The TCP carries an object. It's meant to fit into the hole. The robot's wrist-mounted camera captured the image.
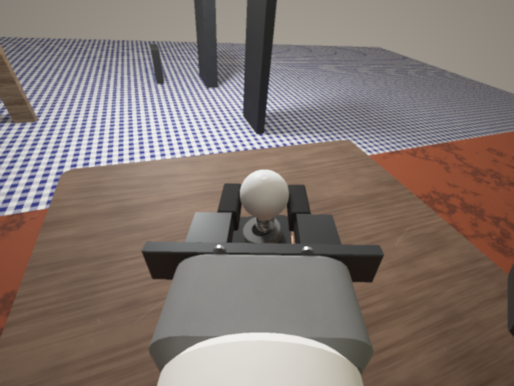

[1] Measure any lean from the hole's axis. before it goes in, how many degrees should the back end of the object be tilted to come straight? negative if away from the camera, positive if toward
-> -8°
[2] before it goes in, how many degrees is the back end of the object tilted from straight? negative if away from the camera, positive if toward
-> +8°
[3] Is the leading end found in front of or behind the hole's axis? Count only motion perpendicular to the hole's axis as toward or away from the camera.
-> Behind
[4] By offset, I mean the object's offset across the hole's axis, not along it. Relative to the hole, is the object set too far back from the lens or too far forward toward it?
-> Too far back from the lens, 1.8 mm.
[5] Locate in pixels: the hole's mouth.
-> (261, 228)
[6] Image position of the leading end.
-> (265, 224)
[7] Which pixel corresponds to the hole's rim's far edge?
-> (260, 221)
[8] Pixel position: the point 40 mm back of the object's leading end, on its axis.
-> (263, 177)
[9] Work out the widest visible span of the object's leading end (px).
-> 19 px
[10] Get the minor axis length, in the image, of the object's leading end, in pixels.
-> 15 px
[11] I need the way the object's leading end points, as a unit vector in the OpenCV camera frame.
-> [0.01, 0.69, 0.73]
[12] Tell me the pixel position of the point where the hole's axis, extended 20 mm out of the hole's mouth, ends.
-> (256, 204)
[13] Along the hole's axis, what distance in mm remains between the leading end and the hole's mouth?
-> 1.0 mm
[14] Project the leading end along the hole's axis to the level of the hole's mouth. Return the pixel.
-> (265, 225)
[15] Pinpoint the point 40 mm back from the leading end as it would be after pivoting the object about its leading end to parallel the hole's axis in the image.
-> (255, 171)
